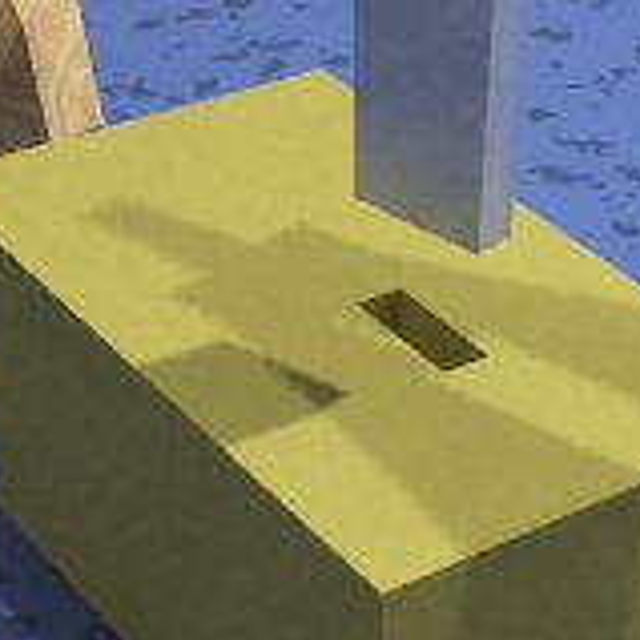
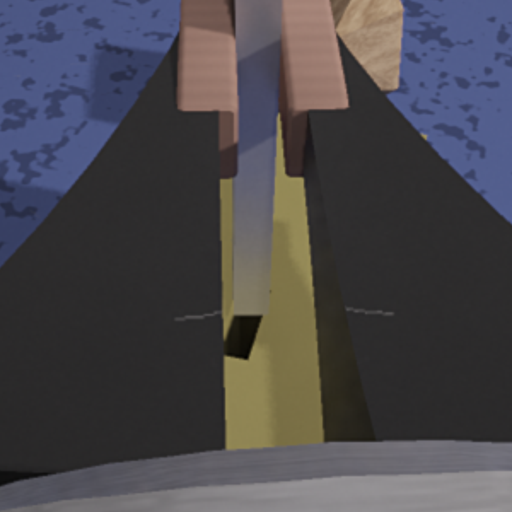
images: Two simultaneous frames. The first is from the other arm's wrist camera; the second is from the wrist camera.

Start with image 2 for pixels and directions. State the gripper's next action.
Twist the gripped workpiece 16° clockwise, as seen from its upper end. Shift the gripped workpiece 1.2 mm left and 0.5 mm away from the camera. Then push it straight in.
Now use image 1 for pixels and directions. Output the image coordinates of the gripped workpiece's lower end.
(431,217)
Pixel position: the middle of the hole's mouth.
(421,329)
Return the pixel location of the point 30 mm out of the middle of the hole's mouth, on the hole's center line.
(420,62)
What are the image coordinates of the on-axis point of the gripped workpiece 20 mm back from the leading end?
(439,29)
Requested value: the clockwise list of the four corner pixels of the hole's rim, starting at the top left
(355,303), (400,288), (489,356), (444,373)
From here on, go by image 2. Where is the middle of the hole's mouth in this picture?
(243,321)
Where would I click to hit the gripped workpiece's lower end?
(249,277)
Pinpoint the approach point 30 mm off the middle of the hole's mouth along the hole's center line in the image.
(242,207)
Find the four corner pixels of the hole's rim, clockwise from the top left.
(239,284), (271,290), (248,360), (214,353)
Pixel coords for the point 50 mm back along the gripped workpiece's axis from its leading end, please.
(254,52)
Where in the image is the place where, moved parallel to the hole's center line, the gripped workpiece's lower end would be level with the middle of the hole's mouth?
(249,323)
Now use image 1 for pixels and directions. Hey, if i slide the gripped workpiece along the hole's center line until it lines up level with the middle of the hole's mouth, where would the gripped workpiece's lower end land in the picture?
(431,327)
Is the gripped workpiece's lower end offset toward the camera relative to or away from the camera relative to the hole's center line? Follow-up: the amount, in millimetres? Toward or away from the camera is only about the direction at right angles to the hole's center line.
away, 0.6 mm
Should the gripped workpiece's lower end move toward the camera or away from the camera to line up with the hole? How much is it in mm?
toward, 0.6 mm
